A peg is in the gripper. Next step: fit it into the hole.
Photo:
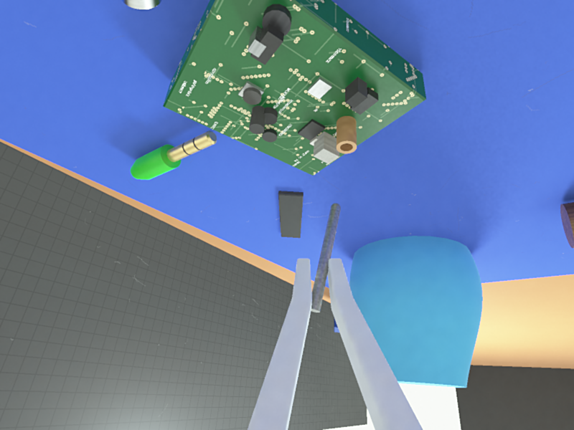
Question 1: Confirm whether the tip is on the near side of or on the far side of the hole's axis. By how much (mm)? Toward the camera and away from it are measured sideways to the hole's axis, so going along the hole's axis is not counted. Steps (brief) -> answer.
Tip at (336, 203), hole at (346, 147)
Gap along the axis ≈ 10.5 mm
Pushed straight in, it lands at (336, 182)
Its miss has a component of 34.3 px to the far side
Scale that way ≈ 1.47 px/mm
Offset = 34.3 / 1.47 = 23.3 mm
=> 23.3 mm to the far side
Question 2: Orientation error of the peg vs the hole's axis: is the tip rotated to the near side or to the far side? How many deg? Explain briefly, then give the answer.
Tip at (336, 203)
30 mm back along its center line: (322, 272)
If it were straight, that would be at (335, 274)
The difference has a component of 0.8 px to the near side
At about 0.81 px/mm, that's 0.8 / 0.81 = 1.0 mm
Its tail end leans asin(1.0 / 30) = 2° that way, so its tip points to the far side
=> 2 deg to the far side
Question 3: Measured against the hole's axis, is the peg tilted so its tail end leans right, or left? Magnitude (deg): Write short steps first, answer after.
Tip at (336, 203)
30 mm back along its center line: (322, 272)
If it were straight, that would be at (335, 274)
The difference has a component of 13.7 px left
At about 2.72 px/mm, that's 13.7 / 2.72 = 5.0 mm
Its tail end leans asin(5.0 / 30) = 10° that way, so its tip points right
=> 10 deg left
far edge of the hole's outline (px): (346, 151)
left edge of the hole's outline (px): (340, 147)
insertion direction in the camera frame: [0.07, -0.89, 0.45]
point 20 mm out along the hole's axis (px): (346, 195)
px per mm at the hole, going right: 2.8
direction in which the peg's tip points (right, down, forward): [0.24, -0.86, 0.44]
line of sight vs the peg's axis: 60 deg
